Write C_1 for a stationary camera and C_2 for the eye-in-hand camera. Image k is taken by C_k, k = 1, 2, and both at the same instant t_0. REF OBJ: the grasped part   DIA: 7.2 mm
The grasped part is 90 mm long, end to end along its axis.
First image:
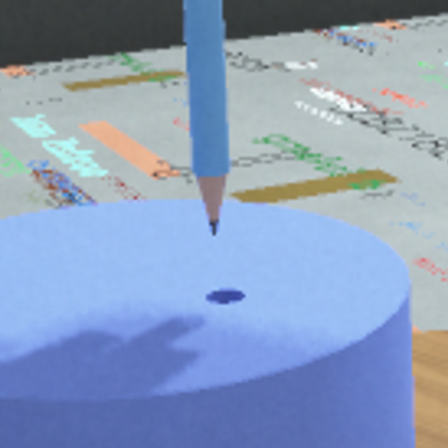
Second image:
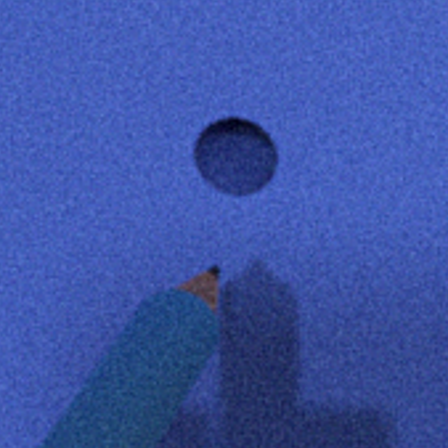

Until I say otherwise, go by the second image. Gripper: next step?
Move the grasped part 1.7 mm left and 5.0 mm up in the image. Then guide it straight in.
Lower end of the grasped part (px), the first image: (214, 234)
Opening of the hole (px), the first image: (225, 296)
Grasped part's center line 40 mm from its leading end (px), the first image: (204, 28)
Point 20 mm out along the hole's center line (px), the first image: (220, 197)
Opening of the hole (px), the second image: (235, 156)
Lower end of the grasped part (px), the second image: (215, 269)
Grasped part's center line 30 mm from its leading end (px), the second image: (109, 429)
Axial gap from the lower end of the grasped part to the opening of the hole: 14.3 mm
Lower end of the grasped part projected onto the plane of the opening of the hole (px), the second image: (257, 206)
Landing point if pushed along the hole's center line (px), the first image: (217, 306)

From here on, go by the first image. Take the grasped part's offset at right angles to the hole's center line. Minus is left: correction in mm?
1.5 mm

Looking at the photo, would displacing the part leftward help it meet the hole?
No
